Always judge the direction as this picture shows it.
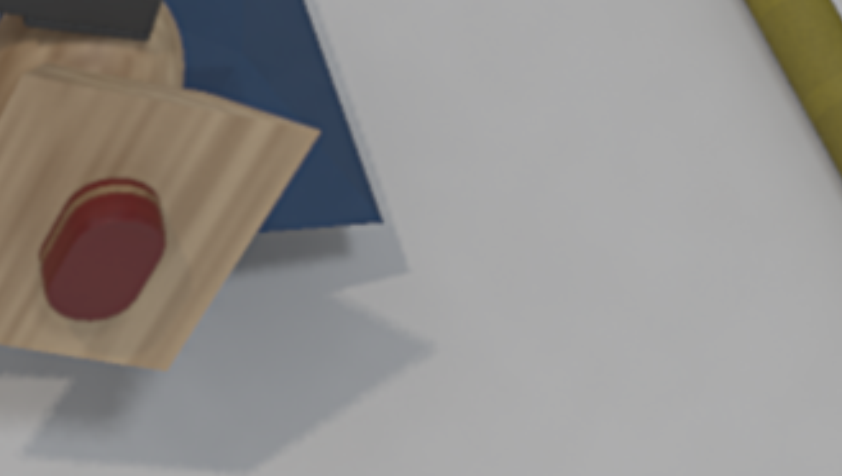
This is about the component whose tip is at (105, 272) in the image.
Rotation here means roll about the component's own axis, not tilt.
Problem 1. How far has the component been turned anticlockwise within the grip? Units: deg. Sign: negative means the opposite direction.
-9
